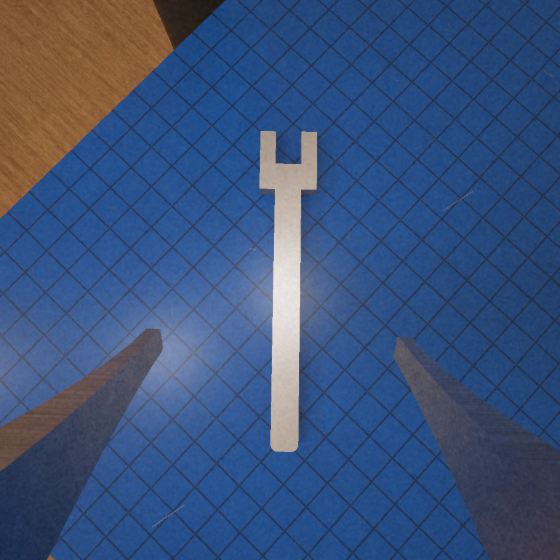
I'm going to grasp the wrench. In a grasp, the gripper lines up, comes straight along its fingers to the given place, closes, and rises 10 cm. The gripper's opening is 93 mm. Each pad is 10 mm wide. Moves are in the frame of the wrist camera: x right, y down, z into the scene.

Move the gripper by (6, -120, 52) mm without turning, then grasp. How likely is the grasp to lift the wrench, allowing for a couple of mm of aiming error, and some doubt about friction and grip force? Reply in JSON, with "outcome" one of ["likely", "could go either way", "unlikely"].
{"outcome": "unlikely"}

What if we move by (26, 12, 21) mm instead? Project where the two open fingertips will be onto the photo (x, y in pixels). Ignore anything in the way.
(234, 354) and (430, 360)

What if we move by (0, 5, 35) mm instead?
(190, 334) and (366, 339)

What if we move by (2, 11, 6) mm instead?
(172, 362) and (394, 369)

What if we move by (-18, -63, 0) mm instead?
(115, 180) and (348, 187)

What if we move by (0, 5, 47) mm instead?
(197, 329) and (360, 334)

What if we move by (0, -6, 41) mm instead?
(194, 312) and (363, 317)

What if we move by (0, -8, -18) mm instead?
(137, 325) and (418, 334)
